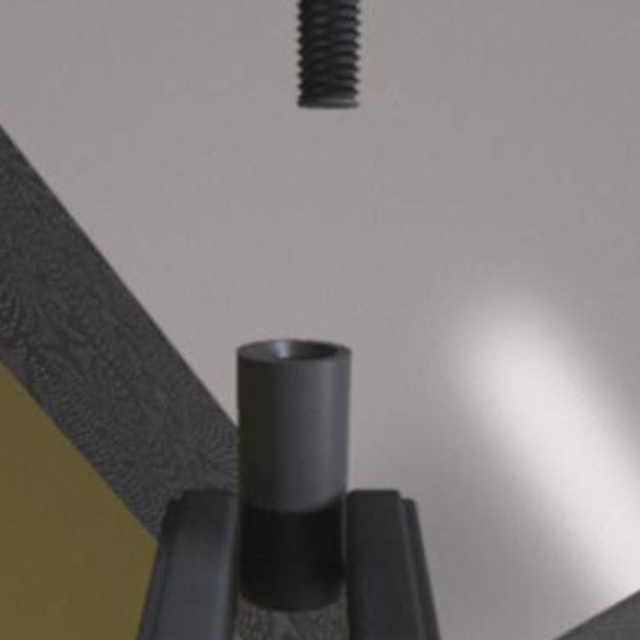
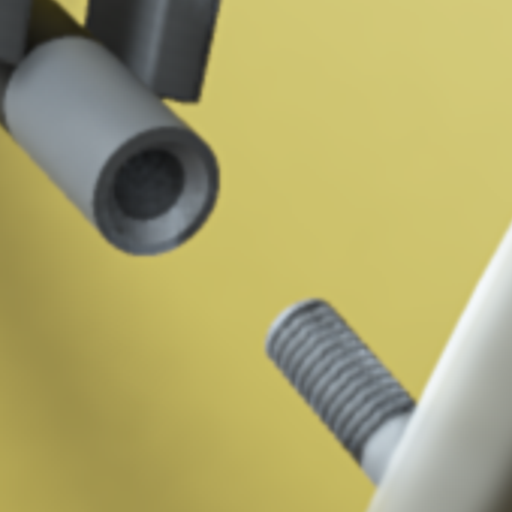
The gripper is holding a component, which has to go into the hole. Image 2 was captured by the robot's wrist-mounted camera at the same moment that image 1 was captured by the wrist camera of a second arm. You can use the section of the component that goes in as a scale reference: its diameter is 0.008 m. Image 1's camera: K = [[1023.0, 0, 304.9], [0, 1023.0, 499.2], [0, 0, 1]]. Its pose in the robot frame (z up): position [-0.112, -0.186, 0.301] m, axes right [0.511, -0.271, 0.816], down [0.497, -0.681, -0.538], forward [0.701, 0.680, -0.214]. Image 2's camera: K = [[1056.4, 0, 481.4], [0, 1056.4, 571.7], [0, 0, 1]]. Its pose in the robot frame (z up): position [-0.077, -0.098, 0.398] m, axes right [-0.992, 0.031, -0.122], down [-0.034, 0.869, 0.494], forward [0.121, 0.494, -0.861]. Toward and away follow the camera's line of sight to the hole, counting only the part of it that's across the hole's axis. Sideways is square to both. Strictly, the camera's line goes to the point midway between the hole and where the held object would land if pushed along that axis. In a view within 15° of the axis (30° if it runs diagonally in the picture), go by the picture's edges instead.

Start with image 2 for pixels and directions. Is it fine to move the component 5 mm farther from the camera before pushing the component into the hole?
Not yet. Tilt the component's tail end 4° right and 3° closer to the camera, pivoting on its leading end. Then make that move, and guide it straight in.
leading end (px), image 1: (328, 106)
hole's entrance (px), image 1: (294, 350)
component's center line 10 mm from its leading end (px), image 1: (328, 17)
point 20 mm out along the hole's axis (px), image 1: (295, 195)
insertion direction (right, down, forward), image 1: [-0.01, 0.94, 0.35]
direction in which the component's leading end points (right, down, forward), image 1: [0.00, 0.96, 0.27]
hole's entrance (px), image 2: (158, 194)
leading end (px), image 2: (298, 329)
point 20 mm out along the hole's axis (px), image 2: (258, 295)
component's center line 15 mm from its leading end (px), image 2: (389, 436)
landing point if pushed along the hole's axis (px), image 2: (135, 165)
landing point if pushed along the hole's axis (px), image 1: (323, 355)
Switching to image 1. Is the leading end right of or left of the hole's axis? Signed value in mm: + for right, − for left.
4
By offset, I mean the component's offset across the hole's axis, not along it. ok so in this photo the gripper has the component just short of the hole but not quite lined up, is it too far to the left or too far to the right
too far to the right
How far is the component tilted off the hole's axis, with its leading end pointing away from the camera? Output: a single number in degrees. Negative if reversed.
-5
